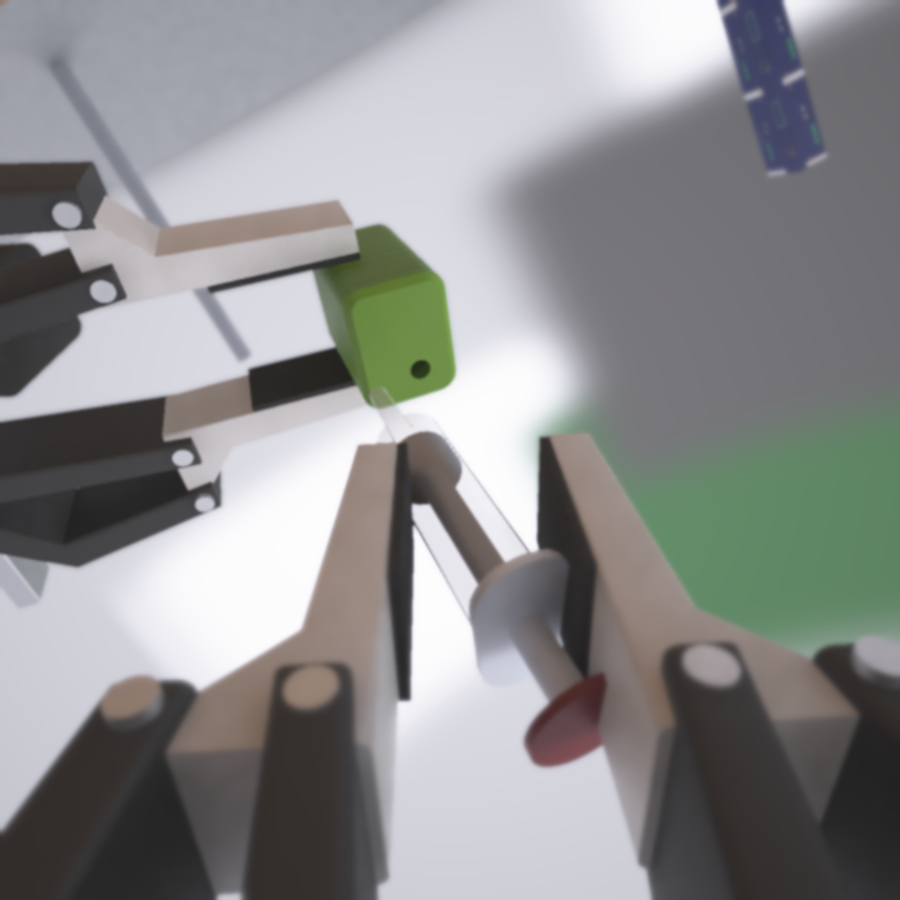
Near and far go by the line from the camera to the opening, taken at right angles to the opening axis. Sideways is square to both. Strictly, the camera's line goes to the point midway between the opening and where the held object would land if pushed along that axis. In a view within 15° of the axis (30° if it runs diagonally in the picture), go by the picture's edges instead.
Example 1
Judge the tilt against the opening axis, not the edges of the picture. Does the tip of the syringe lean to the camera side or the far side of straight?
It leans to the camera side, by 3°.
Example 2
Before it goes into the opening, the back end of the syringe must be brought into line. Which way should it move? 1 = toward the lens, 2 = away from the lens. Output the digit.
1
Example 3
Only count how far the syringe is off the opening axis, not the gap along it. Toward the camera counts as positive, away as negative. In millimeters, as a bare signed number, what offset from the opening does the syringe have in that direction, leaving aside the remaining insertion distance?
7
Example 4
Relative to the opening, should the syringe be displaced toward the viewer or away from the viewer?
Away from the viewer
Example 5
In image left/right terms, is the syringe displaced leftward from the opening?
Yes
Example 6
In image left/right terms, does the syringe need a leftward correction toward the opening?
No
